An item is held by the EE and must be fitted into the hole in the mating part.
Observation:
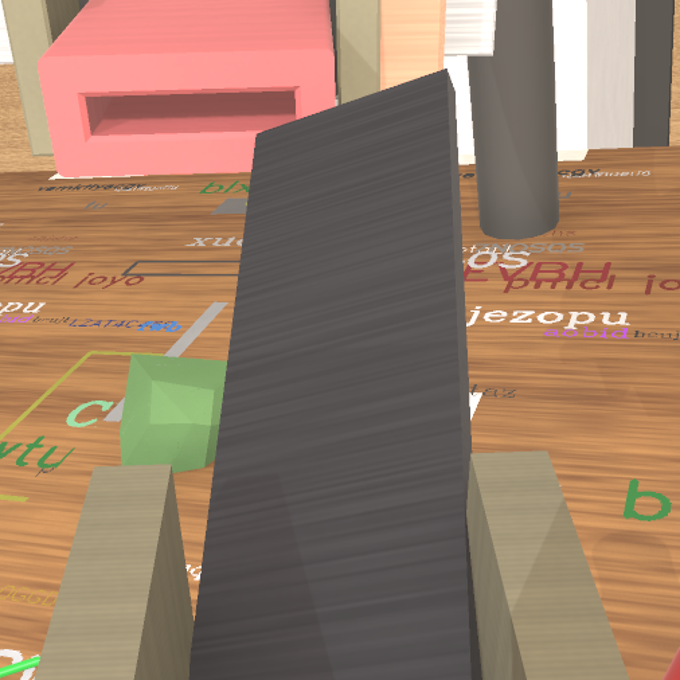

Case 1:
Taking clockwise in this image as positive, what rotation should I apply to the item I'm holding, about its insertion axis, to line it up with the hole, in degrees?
+22°

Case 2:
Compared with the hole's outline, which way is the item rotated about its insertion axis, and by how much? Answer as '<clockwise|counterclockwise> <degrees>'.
counterclockwise 22

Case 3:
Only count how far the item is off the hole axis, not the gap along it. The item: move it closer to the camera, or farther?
Farther

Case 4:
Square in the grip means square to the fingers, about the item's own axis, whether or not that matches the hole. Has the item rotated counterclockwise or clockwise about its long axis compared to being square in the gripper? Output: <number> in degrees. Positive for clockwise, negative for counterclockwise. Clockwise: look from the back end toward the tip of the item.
-22

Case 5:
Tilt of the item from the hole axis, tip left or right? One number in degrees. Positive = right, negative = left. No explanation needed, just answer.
1

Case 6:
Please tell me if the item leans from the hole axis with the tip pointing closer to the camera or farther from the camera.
closer

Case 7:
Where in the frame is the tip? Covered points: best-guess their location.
[353, 111]

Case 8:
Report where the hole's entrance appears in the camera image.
[191, 115]

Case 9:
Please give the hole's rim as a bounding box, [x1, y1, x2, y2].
[83, 92, 296, 137]

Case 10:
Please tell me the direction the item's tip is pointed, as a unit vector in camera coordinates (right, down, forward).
[0.04, -0.83, 0.55]

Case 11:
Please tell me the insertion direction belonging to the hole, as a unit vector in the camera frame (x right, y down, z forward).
[-0.02, -0.59, 0.81]

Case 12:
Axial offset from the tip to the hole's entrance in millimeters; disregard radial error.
5.0 mm

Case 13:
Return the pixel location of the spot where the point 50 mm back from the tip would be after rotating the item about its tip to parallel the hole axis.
[379, 312]

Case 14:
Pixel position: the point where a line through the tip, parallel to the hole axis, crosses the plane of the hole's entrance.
[351, 99]
